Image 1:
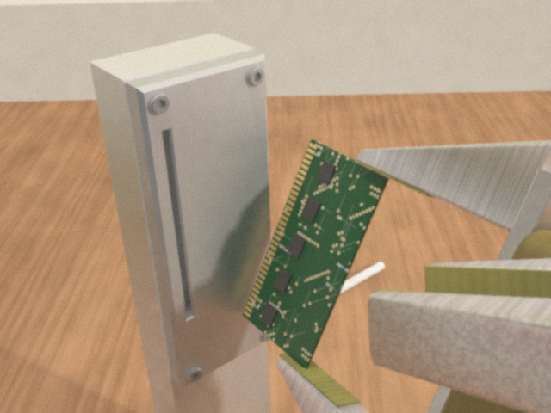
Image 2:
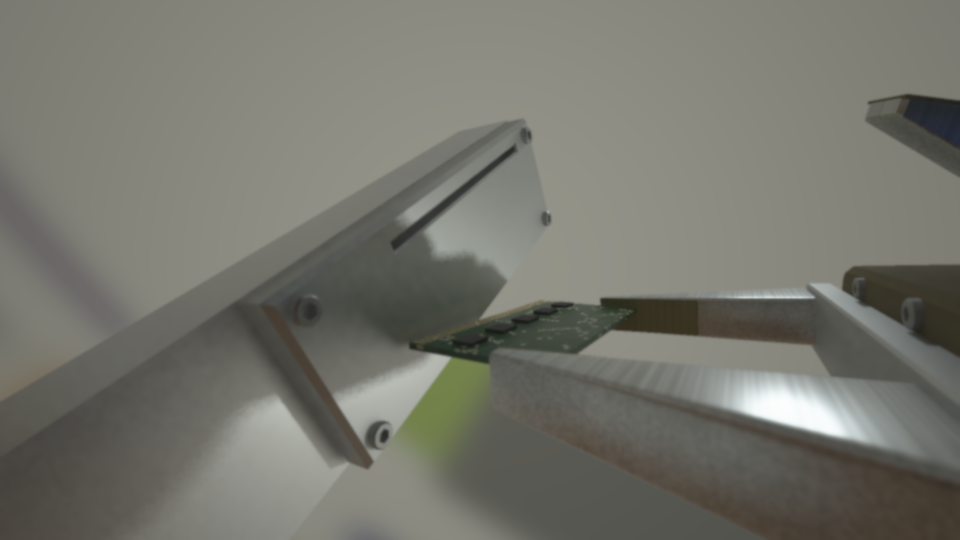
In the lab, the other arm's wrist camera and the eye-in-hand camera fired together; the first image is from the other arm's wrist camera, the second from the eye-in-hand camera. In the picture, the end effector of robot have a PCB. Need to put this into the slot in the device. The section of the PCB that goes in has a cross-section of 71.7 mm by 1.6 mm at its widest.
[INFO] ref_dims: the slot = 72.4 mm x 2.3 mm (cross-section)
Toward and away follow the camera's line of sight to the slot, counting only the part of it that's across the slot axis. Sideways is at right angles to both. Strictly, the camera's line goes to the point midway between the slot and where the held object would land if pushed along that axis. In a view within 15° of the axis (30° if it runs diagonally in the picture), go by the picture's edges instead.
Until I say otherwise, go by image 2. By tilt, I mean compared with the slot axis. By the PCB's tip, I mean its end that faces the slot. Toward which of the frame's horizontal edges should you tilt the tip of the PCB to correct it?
Toward the bottom edge
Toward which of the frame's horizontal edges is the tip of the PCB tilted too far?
Toward the top edge
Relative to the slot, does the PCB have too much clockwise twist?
Yes.
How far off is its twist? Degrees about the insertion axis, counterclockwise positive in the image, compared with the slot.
-28
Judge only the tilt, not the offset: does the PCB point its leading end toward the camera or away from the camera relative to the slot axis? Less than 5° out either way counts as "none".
none
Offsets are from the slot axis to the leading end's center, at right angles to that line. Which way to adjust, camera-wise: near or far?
Near.
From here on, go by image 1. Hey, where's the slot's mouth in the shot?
(179, 233)
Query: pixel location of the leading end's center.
(276, 229)
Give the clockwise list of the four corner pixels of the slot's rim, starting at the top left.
(163, 134), (170, 132), (193, 314), (187, 317)
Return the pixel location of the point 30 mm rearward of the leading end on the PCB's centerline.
(333, 268)
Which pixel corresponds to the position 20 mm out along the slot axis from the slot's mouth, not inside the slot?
(213, 260)
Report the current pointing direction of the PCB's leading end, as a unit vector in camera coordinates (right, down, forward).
[-0.63, -0.41, 0.66]
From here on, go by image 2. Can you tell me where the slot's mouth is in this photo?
(468, 187)
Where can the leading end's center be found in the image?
(489, 319)
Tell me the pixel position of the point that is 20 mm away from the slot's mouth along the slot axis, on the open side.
(529, 178)
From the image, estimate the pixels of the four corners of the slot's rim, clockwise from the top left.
(394, 241), (514, 145), (516, 151), (398, 249)
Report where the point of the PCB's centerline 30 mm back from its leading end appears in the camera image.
(582, 330)
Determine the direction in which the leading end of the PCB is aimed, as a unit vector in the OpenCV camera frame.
[-0.83, -0.03, 0.55]
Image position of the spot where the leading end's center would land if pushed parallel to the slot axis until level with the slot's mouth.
(483, 318)
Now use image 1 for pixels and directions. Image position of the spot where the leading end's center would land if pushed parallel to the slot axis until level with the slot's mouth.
(273, 227)
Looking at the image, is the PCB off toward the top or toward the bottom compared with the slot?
It's off toward the top of the image.
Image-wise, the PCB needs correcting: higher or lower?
Lower
